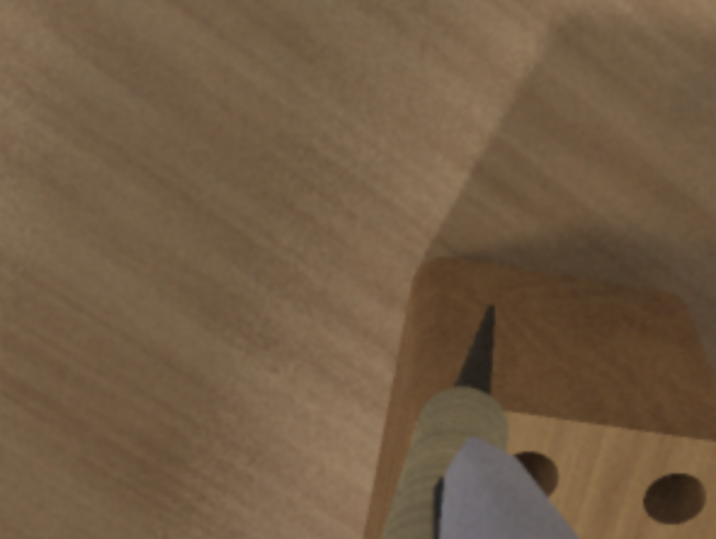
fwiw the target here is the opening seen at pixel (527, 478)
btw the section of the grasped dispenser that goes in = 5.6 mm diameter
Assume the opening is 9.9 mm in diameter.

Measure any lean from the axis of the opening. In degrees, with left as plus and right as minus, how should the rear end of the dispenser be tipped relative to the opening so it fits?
-6°

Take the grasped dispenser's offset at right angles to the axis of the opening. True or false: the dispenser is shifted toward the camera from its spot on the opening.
True

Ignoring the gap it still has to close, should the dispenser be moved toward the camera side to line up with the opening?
No

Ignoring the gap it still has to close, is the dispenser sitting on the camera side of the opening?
Yes

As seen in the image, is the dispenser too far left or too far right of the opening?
Too far left

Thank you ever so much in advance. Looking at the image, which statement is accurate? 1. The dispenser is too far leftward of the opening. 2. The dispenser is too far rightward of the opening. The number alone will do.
1

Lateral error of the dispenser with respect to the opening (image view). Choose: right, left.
Left

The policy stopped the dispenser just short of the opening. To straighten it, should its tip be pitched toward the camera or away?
Its tip should be pitched toward the camera.
